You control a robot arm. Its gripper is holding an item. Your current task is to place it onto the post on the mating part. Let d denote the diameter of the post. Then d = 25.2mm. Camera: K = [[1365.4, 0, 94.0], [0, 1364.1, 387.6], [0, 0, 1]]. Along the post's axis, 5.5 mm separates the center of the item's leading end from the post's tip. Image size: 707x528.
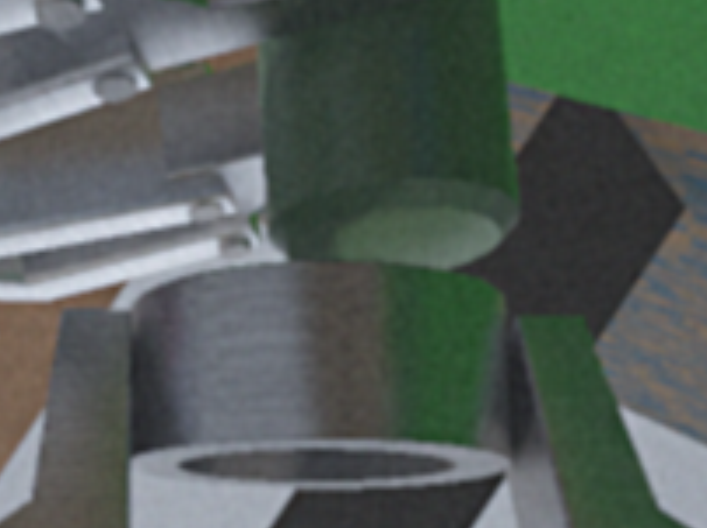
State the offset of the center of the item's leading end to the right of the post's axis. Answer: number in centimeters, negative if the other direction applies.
-0.8

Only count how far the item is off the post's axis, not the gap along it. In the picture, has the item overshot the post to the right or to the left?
It has overshot to the left.

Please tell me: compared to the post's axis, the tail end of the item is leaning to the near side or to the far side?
Far side

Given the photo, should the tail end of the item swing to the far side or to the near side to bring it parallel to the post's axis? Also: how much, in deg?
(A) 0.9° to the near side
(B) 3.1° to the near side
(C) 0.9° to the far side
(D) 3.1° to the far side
B

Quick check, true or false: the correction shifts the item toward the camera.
True
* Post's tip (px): x=392, y=245
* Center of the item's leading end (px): x=313, y=308
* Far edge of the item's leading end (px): x=320, y=347
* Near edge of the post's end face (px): x=392, y=208
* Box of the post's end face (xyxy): [287, 207, 500, 278]
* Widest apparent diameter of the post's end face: 214 px
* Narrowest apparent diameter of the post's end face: 69 px
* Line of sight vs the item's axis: 76.3°
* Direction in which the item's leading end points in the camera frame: [0.02, -0.98, 0.18]
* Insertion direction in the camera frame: [-0.02, -0.97, 0.24]
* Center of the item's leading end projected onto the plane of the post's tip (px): x=310, y=258
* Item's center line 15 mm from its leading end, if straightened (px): x=321, y=452
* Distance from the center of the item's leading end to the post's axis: 0.8 cm
